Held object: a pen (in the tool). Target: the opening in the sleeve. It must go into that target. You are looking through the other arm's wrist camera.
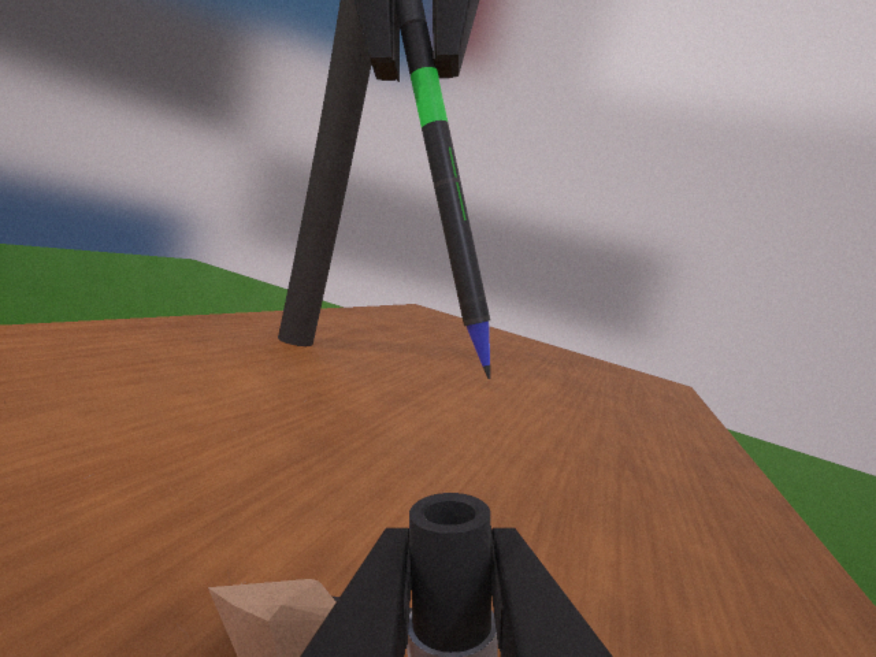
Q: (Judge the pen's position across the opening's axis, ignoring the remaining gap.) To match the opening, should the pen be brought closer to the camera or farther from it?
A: Closer
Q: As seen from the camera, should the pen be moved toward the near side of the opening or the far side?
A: near
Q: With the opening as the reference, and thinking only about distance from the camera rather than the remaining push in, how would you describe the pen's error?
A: Further from the camera than the target
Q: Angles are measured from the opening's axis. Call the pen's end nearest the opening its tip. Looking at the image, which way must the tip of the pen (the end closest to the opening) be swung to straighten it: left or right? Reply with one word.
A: left
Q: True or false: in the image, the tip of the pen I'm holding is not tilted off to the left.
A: True
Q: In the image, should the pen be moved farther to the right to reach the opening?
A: No
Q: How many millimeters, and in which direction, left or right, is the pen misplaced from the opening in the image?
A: 11.4 mm, right
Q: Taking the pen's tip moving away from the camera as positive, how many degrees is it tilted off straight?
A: -6.2°
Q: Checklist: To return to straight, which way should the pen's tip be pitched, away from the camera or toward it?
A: The tip should be pitched 6.2° away from the camera.
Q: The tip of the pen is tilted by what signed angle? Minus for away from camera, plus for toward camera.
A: +6.2°
